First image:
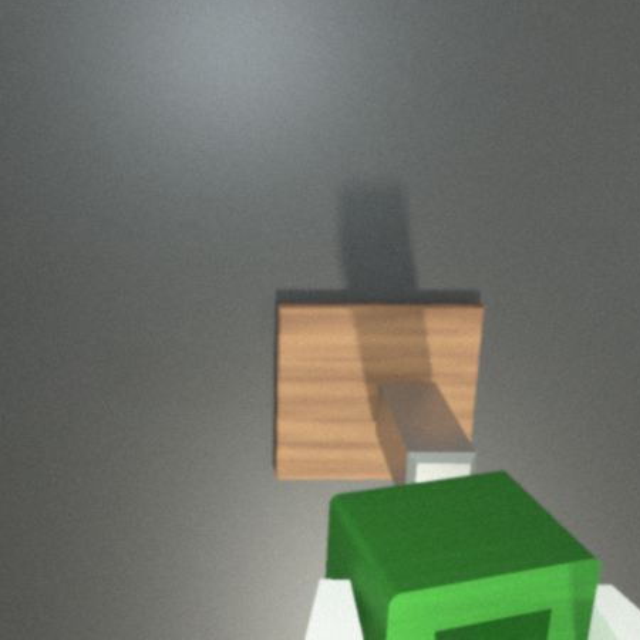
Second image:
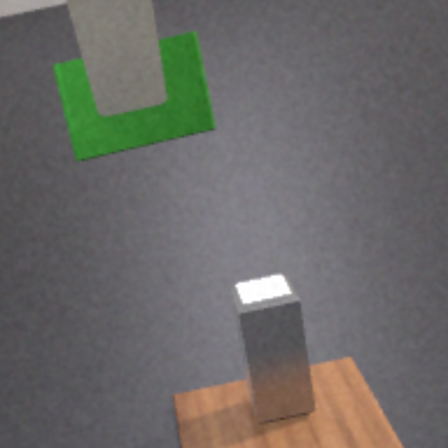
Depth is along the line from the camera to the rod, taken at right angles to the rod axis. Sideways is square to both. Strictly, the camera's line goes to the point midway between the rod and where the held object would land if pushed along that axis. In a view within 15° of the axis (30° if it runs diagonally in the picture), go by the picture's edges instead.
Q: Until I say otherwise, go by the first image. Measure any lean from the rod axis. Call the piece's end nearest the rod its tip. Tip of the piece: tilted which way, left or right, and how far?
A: 12.9° to the left

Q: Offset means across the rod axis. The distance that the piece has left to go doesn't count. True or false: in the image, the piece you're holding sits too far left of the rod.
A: True

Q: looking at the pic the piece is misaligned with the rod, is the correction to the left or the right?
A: to the right

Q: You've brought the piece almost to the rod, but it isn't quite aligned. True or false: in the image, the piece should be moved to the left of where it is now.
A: False

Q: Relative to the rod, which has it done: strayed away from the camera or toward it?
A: toward

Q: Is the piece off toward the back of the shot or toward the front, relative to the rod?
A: Toward the front
